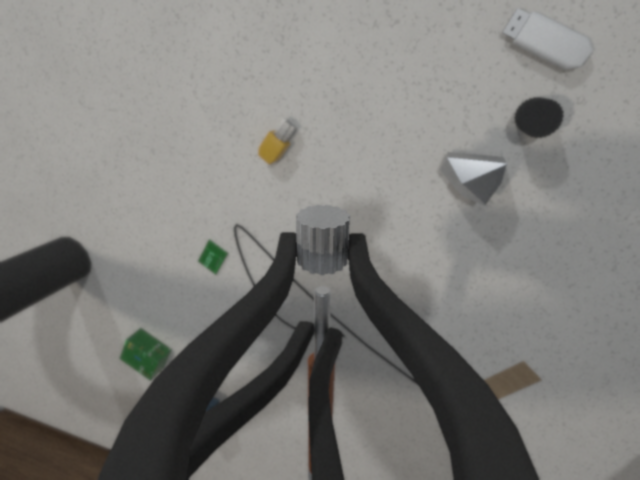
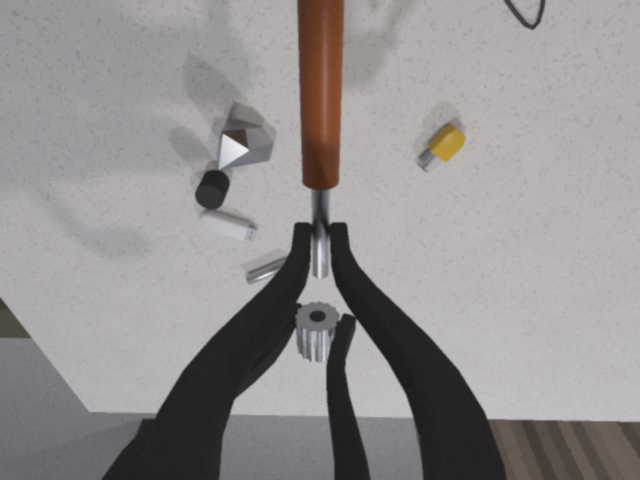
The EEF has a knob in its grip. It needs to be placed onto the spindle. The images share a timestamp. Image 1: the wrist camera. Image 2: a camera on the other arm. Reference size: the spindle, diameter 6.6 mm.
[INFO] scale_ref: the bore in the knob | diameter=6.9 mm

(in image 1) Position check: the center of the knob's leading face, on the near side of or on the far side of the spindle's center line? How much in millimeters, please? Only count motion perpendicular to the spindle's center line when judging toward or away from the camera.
Near side, 5.2 mm

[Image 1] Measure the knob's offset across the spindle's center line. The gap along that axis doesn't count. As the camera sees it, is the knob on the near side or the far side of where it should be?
the near side

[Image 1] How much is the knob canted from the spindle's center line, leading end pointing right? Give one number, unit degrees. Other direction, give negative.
0.0
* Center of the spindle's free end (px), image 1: (322, 290)
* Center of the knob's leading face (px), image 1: (322, 260)
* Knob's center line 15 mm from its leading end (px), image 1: (322, 222)
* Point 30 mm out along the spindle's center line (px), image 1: (324, 221)
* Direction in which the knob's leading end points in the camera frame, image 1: [-0.01, 0.86, 0.50]
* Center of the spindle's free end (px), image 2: (320, 274)
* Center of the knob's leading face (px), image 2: (317, 316)
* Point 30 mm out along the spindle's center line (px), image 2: (320, 329)
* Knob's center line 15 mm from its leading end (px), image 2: (317, 341)
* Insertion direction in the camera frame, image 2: [0.00, -0.84, -0.54]
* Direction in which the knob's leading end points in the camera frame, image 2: [0.00, -0.84, -0.54]
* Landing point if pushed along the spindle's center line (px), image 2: (317, 283)
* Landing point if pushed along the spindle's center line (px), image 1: (321, 298)
